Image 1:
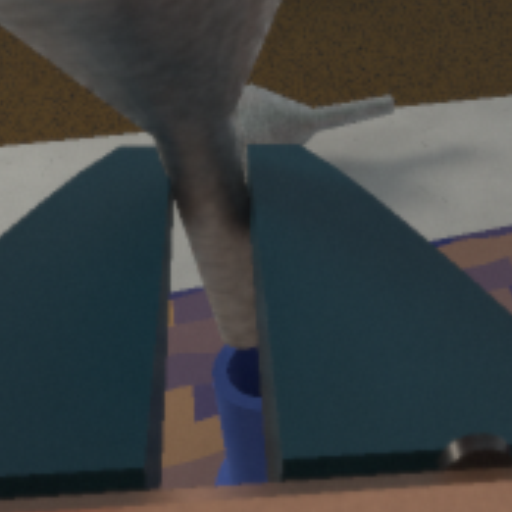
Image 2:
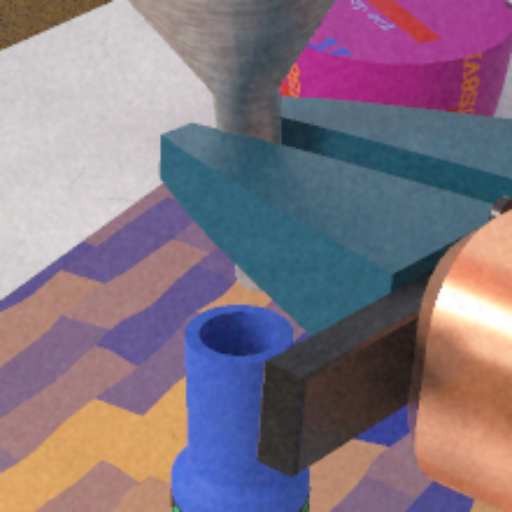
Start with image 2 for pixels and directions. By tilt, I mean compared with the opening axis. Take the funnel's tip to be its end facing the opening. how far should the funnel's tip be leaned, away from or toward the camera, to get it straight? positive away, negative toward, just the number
-4.2°
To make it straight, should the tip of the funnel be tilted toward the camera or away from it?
The tip should be tilted 4.2° toward the camera.
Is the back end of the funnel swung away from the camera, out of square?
No
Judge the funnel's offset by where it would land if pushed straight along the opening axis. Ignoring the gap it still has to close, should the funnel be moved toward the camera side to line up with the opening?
No
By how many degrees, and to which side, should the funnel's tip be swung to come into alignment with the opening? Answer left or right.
4.2 degrees, left
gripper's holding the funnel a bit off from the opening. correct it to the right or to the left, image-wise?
to the left
